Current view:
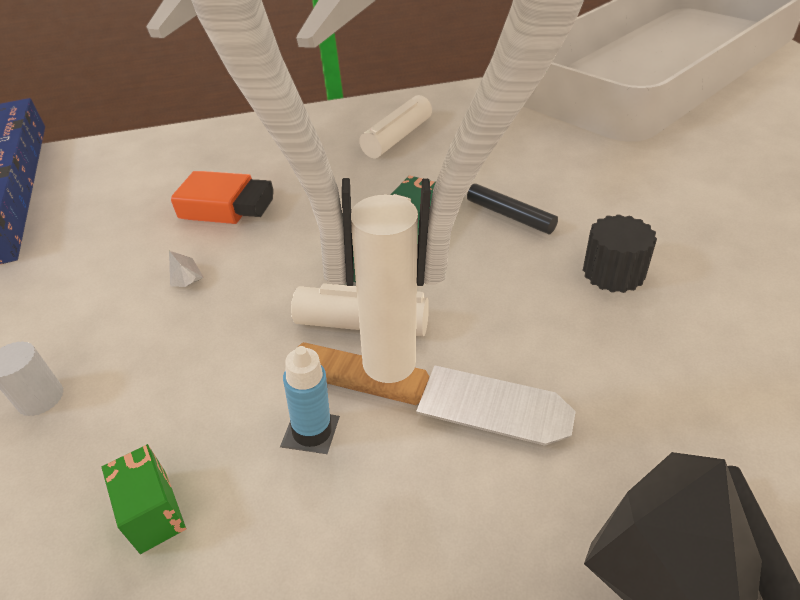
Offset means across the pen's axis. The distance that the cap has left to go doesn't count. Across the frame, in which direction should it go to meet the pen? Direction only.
left

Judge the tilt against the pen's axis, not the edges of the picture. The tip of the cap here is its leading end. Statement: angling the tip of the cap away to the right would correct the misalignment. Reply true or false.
false

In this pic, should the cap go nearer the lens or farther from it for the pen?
Farther

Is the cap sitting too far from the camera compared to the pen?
No

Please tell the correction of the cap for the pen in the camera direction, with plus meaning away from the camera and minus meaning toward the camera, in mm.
+9 mm
